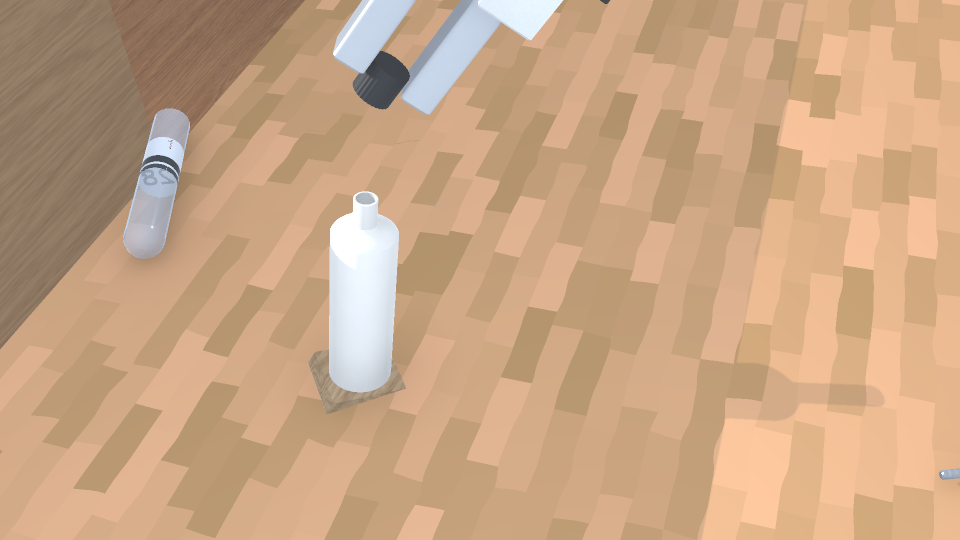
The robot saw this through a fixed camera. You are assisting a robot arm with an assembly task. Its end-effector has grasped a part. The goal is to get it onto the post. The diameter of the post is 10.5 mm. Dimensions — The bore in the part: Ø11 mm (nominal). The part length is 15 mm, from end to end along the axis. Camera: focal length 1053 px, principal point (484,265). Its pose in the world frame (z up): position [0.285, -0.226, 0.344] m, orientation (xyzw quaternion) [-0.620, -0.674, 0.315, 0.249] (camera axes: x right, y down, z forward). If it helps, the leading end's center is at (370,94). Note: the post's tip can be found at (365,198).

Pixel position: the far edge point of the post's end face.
(366,191)
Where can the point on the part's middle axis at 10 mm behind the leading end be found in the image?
(384,75)
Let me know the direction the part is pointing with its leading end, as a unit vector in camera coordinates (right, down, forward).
[-0.58, 0.65, 0.49]
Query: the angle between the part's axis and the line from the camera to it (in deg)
64
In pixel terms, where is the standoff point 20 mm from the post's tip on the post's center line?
(367,158)
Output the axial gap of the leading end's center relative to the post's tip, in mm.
46.7
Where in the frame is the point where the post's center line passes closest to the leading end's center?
(369,101)
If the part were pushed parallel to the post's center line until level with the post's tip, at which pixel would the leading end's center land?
(367,191)
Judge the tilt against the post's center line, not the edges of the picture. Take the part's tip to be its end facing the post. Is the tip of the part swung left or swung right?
It's swung left.
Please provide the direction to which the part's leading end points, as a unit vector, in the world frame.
[0.15, -0.62, -0.77]
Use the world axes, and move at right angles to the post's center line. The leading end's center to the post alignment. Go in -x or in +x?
+x
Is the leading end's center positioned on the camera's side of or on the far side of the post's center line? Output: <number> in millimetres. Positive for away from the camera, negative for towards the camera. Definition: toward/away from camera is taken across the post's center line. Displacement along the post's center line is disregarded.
5.2
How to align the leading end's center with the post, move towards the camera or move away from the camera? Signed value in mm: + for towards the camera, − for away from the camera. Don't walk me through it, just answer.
5.2
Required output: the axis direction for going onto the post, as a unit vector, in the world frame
[0.08, -0.15, -0.99]
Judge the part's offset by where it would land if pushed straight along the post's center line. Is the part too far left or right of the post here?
right
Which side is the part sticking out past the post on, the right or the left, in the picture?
right
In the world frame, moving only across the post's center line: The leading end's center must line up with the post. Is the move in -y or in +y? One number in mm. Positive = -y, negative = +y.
-0.3
